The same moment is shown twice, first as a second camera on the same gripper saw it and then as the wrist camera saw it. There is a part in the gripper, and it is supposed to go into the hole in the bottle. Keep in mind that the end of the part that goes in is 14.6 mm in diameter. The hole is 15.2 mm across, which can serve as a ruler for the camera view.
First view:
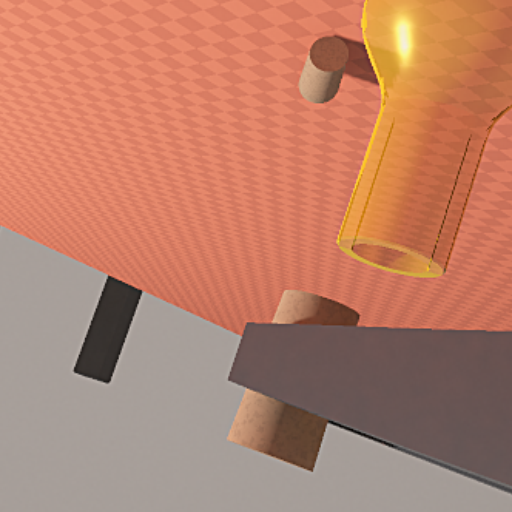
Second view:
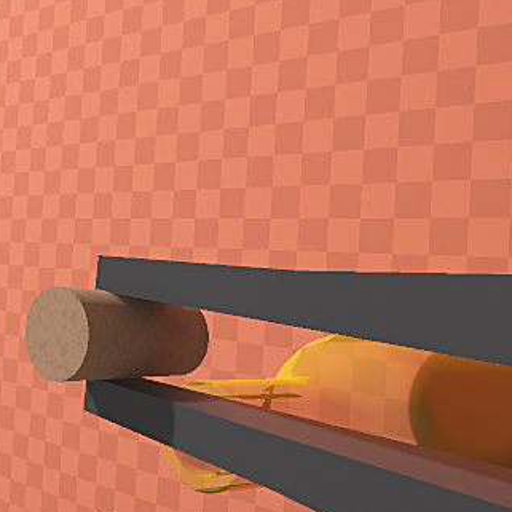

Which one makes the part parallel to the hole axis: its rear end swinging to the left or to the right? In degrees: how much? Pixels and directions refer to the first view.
1° right
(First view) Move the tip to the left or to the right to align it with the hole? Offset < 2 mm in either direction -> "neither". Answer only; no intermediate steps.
Right
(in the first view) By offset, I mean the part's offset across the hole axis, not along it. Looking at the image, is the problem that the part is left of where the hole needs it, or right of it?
It's left of it.
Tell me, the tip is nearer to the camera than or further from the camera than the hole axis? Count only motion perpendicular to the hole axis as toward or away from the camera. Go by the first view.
Nearer
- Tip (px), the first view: x=321, y=303
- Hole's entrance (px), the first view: x=389, y=258
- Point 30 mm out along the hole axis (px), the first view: x=342, y=402
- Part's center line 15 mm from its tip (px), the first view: x=294, y=383
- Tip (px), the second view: x=177, y=336
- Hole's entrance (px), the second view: x=200, y=436
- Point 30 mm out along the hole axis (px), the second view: x=85, y=444
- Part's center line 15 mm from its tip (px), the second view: x=116, y=334
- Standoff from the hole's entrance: 16.4 mm
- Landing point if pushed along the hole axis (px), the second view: x=238, y=337
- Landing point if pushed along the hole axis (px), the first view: x=349, y=218
